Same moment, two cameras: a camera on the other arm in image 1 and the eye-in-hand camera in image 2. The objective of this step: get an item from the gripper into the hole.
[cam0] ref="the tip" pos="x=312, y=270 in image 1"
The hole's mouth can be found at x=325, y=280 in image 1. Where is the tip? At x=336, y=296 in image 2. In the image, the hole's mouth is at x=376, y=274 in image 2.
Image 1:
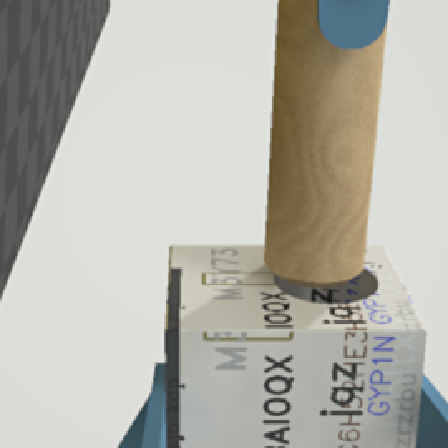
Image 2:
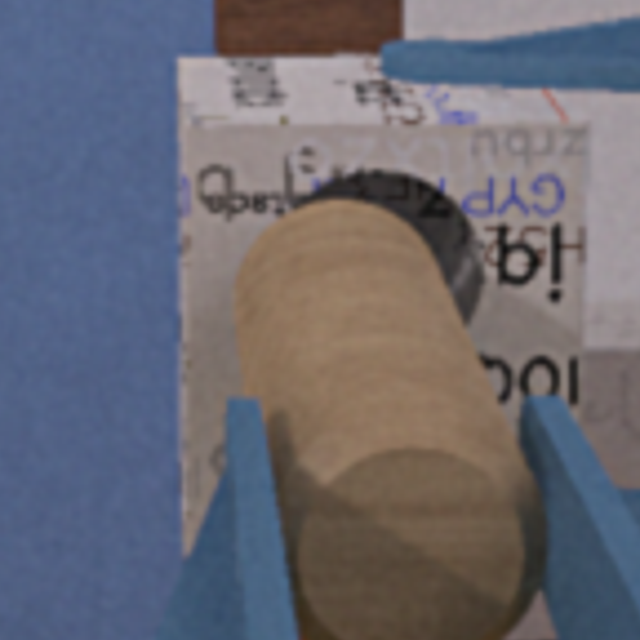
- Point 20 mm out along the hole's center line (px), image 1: x=331, y=178
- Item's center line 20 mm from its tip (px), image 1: x=320, y=170
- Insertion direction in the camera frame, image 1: [0.00, 0.94, 0.34]
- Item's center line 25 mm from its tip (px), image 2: x=361, y=385
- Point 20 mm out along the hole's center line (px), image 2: x=399, y=346
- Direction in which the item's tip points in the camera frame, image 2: [-0.01, -0.15, 0.99]
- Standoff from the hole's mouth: 0 mm
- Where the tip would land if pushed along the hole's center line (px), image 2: x=336, y=295
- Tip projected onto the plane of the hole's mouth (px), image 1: x=312, y=272

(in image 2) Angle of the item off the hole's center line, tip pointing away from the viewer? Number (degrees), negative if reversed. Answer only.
1

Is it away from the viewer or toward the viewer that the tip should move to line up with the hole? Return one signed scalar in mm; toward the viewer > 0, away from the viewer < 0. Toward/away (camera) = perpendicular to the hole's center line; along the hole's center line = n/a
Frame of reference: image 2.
1

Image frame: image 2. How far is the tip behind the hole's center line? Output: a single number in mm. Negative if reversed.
1

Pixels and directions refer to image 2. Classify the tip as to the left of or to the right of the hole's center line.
Left

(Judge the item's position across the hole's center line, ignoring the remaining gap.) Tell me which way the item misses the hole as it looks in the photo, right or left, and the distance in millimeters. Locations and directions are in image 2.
Left, 4 millimeters
